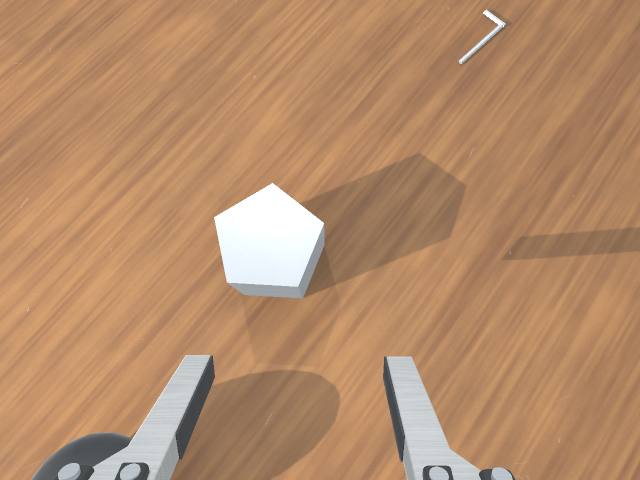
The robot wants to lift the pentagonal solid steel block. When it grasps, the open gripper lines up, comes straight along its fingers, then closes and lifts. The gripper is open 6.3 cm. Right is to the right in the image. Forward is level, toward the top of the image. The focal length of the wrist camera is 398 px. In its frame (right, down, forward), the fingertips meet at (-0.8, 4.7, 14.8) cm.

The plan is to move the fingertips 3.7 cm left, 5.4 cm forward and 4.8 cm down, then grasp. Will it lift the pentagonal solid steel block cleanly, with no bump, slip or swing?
No
